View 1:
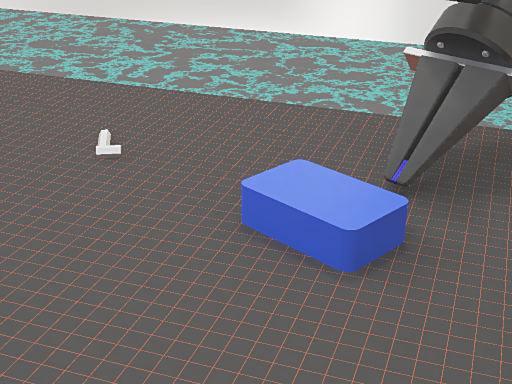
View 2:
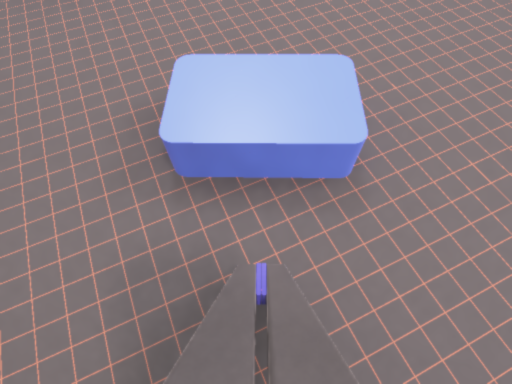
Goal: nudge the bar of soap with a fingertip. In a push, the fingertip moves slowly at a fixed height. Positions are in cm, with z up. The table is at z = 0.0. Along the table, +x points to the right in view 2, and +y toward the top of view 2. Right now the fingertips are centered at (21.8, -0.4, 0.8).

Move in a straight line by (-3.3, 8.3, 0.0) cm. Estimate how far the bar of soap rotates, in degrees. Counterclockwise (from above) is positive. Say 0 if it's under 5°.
-36
